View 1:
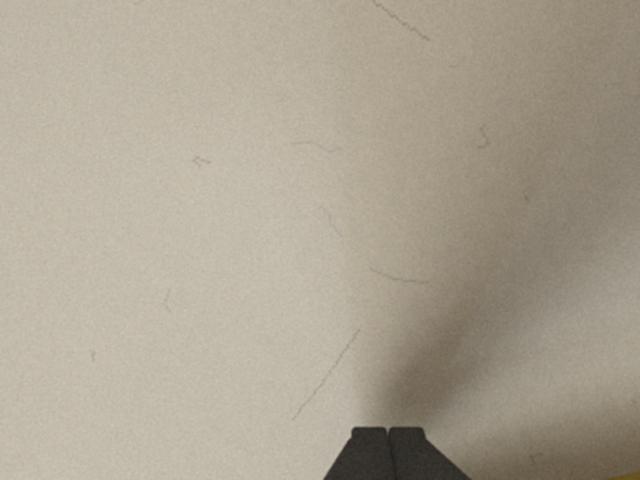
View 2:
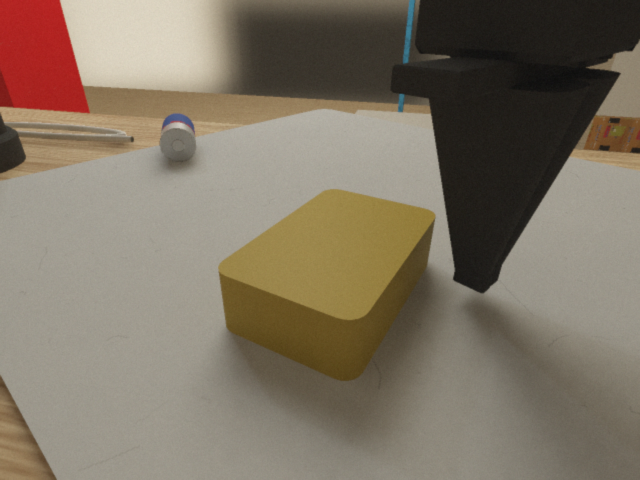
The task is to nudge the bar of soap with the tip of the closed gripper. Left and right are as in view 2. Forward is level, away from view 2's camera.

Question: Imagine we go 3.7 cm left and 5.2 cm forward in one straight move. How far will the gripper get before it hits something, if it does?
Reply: About 1.3 cm
